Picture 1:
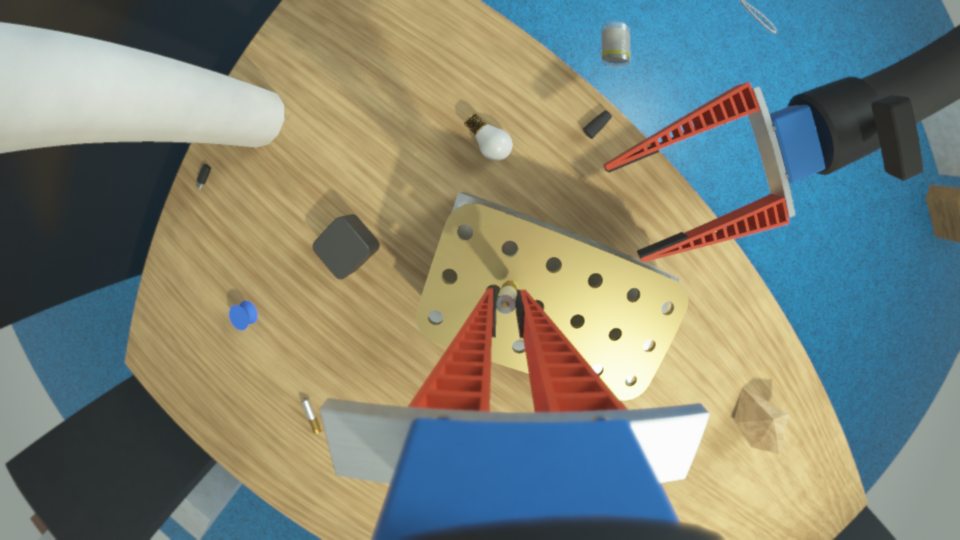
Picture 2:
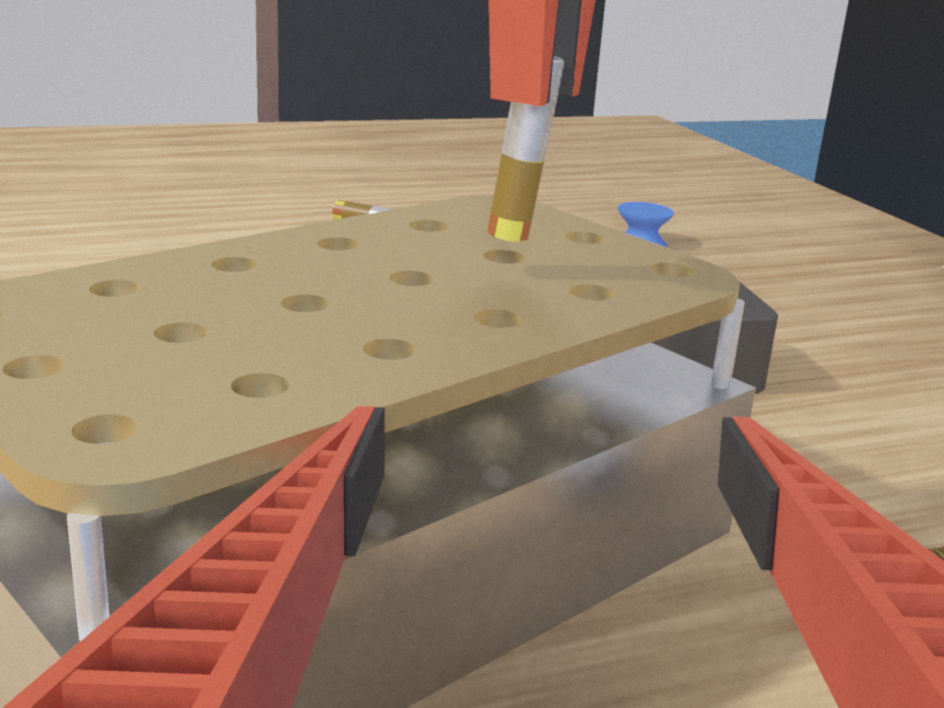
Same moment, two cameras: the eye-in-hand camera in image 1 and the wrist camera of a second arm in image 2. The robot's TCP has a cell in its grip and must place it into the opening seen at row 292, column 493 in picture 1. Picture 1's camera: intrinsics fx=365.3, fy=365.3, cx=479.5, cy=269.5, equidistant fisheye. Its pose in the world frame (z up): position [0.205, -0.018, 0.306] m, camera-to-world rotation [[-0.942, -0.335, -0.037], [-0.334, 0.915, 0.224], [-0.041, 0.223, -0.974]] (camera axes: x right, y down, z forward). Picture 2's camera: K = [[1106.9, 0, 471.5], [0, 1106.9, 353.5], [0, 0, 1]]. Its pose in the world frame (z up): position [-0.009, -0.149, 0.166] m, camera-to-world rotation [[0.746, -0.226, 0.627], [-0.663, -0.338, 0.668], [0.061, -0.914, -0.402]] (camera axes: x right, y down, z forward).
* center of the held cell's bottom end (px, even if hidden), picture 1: (509, 288)
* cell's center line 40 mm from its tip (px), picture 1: (506, 302)
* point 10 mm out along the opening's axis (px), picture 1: (493, 296)
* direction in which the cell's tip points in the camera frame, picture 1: [0.13, -0.14, 0.98]
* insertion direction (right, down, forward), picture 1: [0.04, -0.22, 0.97]
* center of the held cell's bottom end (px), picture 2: (507, 235)
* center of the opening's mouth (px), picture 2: (504, 256)
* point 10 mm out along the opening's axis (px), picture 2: (506, 219)
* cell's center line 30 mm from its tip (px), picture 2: (531, 115)
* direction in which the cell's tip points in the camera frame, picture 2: [-0.18, 0.91, 0.36]
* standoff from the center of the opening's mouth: 9 mm
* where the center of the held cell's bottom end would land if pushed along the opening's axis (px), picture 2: (504, 271)
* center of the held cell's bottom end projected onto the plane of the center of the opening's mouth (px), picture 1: (509, 284)
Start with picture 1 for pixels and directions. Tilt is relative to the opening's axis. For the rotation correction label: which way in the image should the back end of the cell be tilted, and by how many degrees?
Right, 5°
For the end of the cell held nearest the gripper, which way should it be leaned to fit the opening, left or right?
right
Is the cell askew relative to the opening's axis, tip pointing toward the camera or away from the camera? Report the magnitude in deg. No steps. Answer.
away, 5°
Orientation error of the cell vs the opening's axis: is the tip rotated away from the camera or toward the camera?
away
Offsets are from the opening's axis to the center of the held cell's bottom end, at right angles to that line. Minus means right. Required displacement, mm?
11 mm
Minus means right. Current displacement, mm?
-11 mm
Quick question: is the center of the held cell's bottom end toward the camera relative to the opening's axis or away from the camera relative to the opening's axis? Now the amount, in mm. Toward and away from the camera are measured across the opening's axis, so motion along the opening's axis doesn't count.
toward, 5 mm
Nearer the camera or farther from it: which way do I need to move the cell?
Farther from it.
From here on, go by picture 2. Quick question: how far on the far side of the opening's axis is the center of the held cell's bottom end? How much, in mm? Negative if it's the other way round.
-12
